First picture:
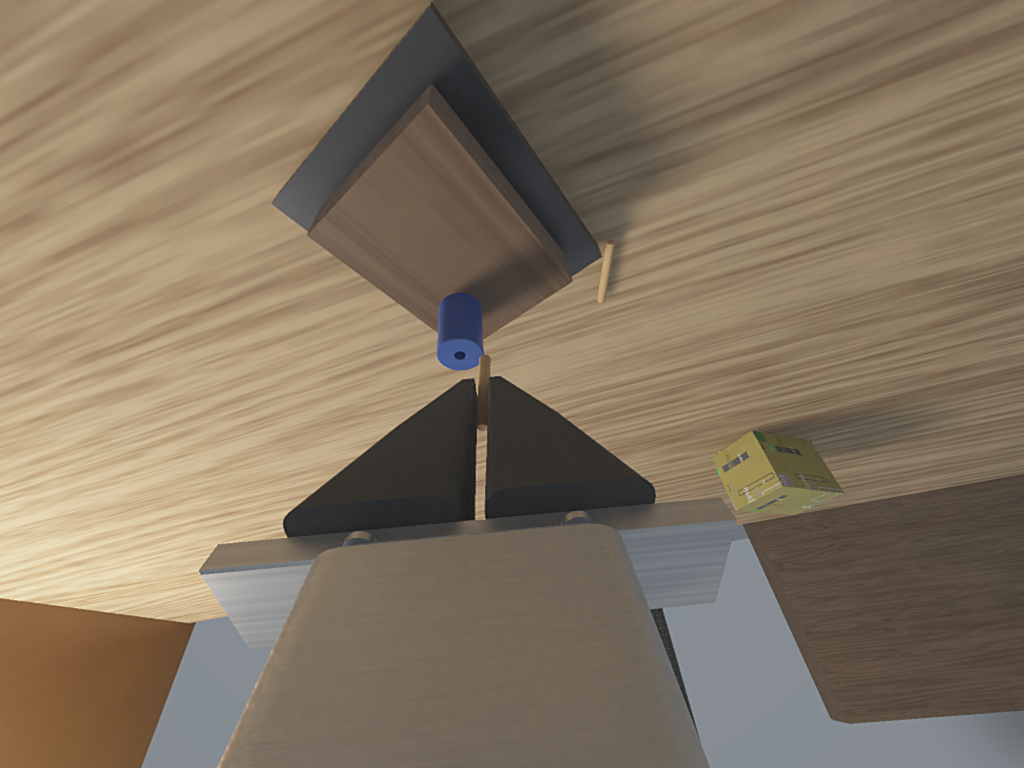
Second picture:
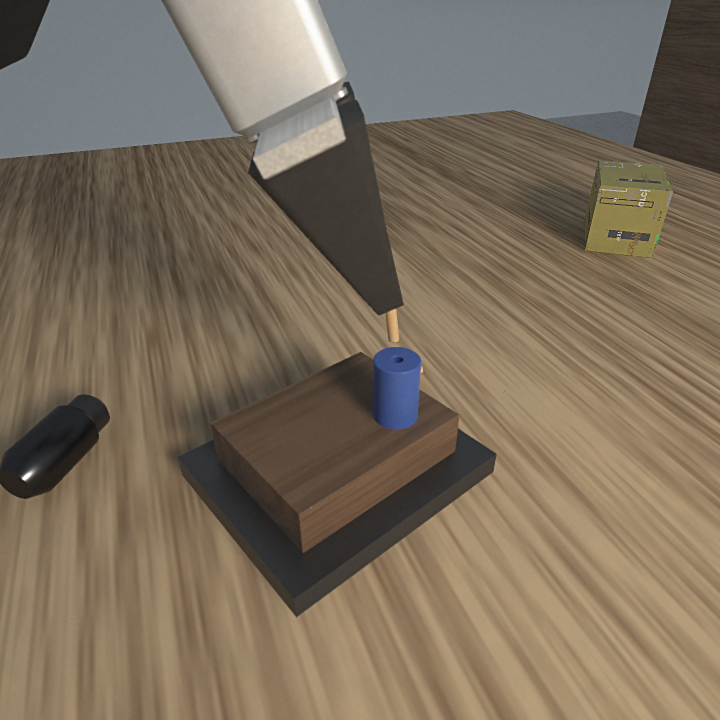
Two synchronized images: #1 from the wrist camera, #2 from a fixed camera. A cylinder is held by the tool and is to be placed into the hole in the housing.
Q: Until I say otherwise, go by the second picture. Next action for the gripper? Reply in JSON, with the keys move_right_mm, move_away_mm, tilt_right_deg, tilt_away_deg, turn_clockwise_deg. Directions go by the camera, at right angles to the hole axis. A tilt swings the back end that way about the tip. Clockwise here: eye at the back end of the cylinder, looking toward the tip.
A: {"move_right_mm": 1.5, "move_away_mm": -9.1, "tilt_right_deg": 7, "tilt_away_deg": 4, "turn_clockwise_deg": 0}
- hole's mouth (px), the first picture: (460, 355)
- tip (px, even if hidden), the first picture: (485, 358)
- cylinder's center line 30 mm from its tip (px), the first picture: (482, 419)
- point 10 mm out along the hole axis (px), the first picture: (460, 376)
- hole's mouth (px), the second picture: (397, 359)
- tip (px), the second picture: (393, 340)
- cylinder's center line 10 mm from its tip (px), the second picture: (391, 318)
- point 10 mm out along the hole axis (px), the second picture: (398, 335)
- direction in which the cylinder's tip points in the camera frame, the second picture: [0.13, 0.78, 0.61]
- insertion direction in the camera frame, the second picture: [0.01, 0.82, 0.57]
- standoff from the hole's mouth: 2.3 mm
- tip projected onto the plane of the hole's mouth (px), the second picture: (393, 345)
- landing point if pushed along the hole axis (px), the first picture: (485, 353)
